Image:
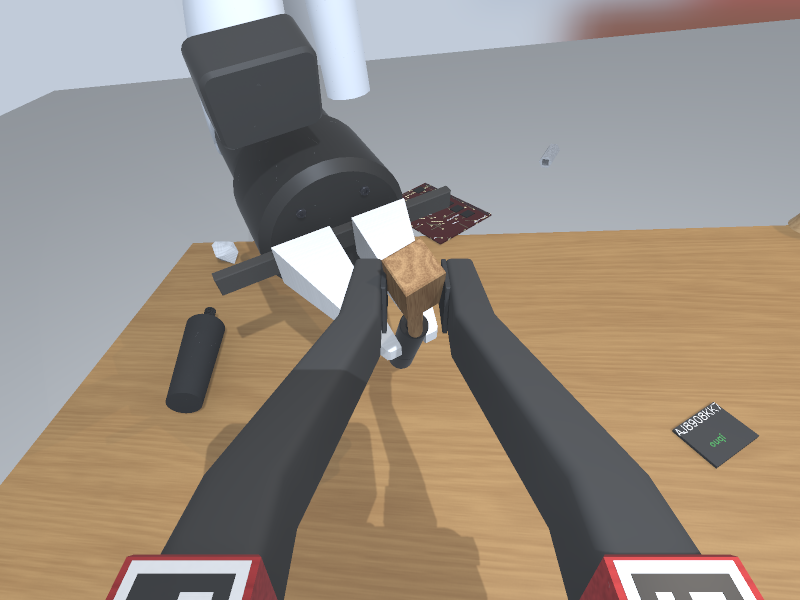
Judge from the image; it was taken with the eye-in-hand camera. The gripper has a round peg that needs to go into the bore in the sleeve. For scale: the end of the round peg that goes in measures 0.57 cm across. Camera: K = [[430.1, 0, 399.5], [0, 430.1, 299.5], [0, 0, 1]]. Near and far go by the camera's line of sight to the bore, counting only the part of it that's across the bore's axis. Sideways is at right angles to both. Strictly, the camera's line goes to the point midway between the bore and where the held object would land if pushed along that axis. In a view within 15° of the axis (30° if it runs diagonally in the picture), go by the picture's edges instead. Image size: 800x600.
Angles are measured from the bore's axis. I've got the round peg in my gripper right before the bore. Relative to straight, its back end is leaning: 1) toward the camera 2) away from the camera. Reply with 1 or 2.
1
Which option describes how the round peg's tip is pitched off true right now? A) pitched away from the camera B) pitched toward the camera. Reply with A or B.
A
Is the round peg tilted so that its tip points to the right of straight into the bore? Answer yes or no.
yes
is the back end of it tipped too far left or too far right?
left
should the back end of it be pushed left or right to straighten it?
right
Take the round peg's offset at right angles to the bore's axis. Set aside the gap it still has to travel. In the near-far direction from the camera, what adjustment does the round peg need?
Move it farther from the camera.
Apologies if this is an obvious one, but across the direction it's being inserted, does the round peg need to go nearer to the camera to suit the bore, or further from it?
further
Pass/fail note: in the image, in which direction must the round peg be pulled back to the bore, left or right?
Left
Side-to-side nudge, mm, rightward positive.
-1.4 mm
